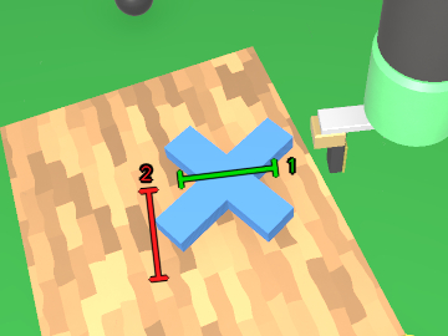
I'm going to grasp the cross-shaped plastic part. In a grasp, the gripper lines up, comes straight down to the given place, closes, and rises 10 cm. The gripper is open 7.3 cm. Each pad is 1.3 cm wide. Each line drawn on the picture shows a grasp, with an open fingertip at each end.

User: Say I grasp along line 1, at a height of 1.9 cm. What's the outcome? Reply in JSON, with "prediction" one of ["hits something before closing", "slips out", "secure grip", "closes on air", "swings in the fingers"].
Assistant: {"prediction": "closes on air"}
